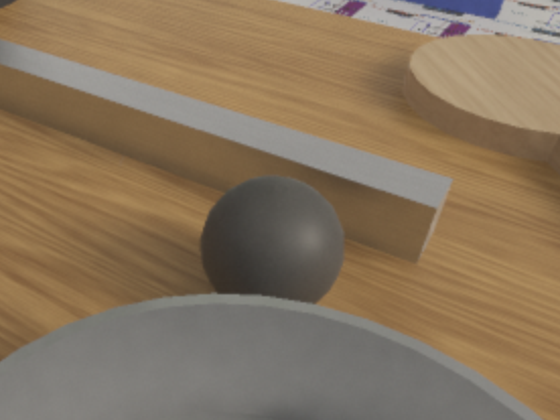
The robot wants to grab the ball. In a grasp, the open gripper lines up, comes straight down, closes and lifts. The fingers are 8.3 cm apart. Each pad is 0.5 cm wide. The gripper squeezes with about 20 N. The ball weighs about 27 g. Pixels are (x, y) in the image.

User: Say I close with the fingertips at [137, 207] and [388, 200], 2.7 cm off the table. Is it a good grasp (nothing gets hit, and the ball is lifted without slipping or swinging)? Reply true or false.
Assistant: false
